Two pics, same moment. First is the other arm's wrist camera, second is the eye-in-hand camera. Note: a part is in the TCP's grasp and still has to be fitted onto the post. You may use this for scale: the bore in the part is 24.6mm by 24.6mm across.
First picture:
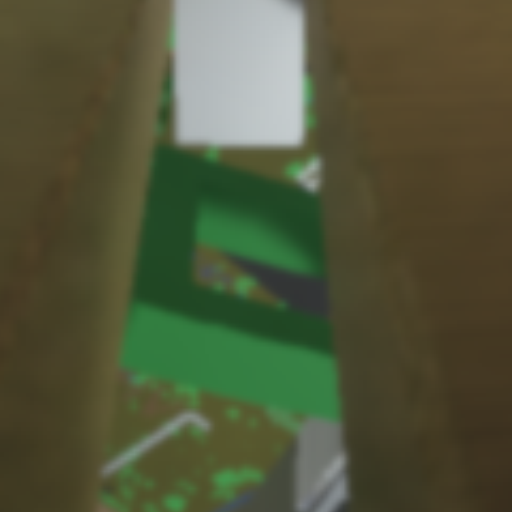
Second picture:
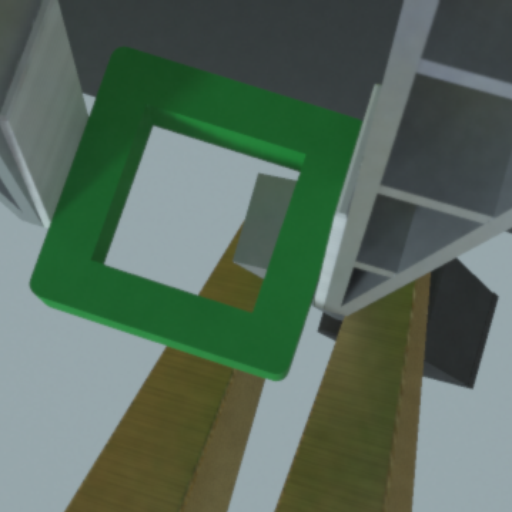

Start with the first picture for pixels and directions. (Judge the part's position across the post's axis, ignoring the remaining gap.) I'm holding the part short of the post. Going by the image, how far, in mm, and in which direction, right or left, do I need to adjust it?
5.9 mm, left

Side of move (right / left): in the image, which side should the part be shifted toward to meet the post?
Left

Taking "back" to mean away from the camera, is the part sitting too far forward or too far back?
too far forward

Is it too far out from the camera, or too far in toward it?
Too far in toward the camera, 5.3 mm.

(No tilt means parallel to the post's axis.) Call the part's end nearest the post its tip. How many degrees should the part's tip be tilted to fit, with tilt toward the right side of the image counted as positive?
-20.8°

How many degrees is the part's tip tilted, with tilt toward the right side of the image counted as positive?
20.8°

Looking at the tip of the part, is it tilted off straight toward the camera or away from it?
Toward
